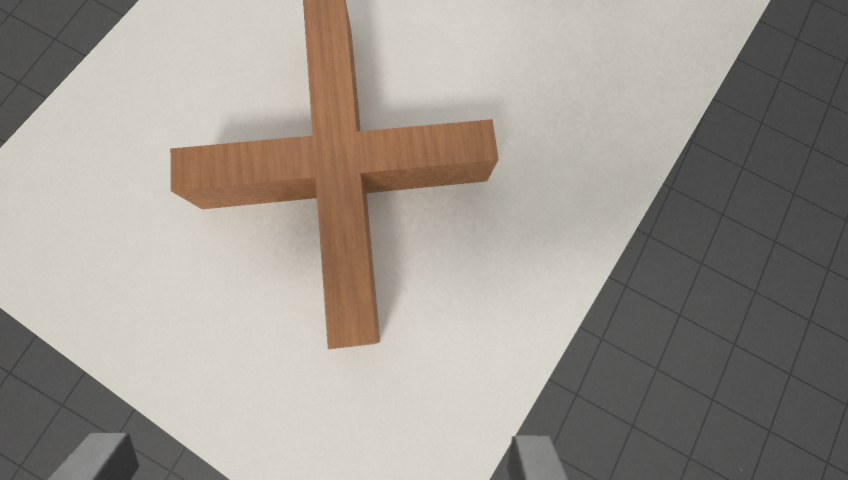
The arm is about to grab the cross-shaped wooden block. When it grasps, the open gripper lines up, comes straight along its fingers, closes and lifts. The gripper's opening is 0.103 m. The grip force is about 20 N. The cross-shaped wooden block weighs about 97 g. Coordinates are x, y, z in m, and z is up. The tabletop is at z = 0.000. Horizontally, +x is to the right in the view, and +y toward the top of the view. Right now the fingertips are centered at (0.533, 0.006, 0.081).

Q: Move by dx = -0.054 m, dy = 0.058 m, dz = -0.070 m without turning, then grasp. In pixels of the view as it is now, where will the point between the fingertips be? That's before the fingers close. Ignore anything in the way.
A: (237, 273)

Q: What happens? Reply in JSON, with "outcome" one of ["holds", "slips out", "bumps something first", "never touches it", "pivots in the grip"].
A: {"outcome": "bumps something first"}
